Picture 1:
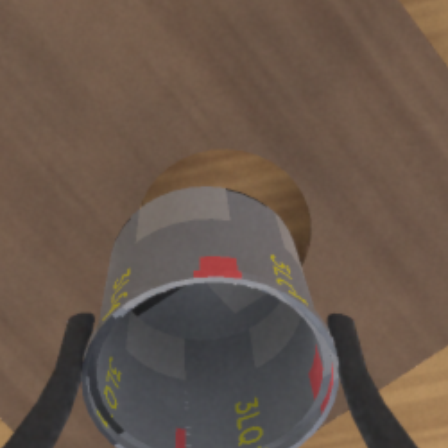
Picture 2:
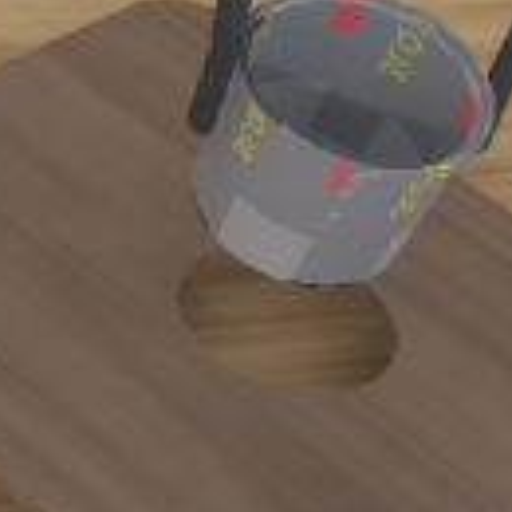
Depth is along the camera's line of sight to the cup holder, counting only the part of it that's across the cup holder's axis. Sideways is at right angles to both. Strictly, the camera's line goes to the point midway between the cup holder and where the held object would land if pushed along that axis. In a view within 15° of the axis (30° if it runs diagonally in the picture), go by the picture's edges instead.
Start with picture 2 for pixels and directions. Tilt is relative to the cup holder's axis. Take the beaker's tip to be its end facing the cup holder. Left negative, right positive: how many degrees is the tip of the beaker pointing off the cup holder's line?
-6°
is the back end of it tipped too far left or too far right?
right
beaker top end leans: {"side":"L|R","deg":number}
{"side":"R","deg":6}
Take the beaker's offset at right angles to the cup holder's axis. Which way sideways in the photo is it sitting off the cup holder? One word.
left
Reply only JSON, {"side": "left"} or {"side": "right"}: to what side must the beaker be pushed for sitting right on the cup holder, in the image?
{"side": "right"}
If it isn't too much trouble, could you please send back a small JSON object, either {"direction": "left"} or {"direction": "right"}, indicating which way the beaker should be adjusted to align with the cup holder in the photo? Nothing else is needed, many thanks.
{"direction": "right"}
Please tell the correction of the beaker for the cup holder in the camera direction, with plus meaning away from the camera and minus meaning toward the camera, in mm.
-1.1 mm
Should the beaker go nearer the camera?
Yes
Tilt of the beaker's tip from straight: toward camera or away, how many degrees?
Away, 7°
